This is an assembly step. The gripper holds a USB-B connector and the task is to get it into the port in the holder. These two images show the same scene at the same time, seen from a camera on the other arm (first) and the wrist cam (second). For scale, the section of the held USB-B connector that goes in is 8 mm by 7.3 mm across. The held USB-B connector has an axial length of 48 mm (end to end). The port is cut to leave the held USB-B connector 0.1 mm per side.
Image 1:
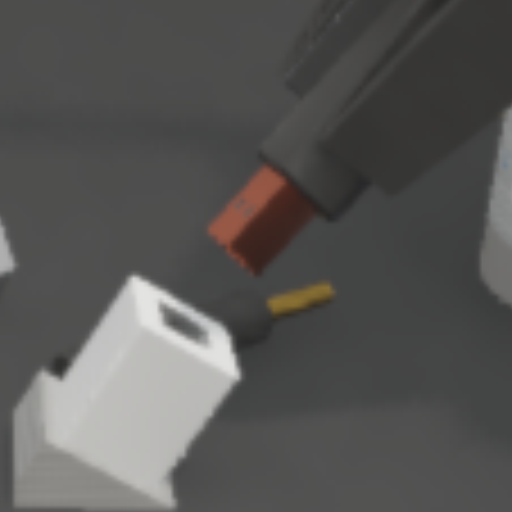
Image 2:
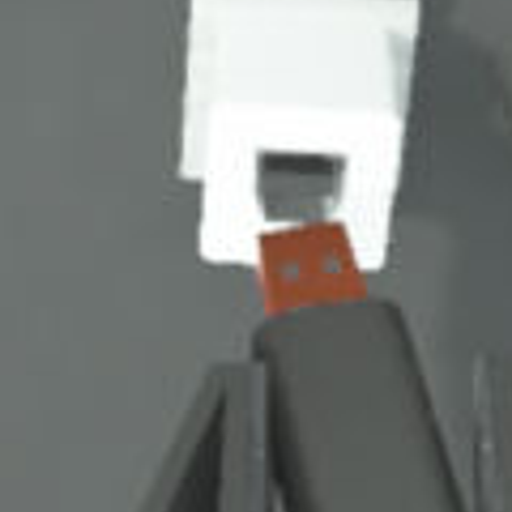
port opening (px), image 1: (184, 326)
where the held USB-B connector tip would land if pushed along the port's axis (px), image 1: (184, 325)
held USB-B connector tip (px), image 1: (232, 255)
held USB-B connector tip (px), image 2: (300, 253)
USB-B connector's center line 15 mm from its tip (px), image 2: (334, 375)
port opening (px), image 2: (298, 188)
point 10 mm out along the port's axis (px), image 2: (299, 242)
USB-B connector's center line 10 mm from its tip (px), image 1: (283, 200)
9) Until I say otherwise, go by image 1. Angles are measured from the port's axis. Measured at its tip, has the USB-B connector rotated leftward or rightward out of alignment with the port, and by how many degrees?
Leftward, 8°
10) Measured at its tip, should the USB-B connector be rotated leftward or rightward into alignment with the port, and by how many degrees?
Rightward, 8°
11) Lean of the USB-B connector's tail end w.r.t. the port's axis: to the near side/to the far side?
far side
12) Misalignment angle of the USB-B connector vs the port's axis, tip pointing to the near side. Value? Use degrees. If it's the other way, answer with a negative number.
15
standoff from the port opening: 12.1 mm
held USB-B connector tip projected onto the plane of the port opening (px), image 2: (299, 187)
